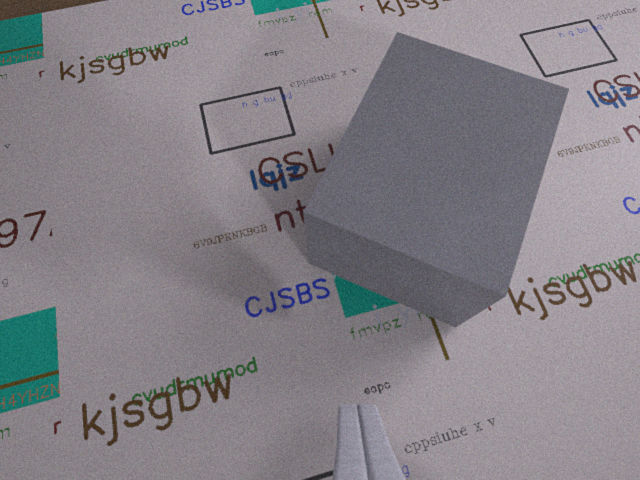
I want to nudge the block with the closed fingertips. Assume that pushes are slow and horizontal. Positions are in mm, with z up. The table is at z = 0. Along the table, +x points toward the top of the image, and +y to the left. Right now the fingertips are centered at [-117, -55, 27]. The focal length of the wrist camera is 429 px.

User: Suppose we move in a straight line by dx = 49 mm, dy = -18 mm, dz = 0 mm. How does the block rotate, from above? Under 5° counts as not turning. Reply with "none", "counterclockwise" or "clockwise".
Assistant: none

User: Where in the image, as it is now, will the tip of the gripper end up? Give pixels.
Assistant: [408, 248]

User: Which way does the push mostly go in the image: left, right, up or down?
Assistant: up

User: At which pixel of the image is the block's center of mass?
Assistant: [427, 183]
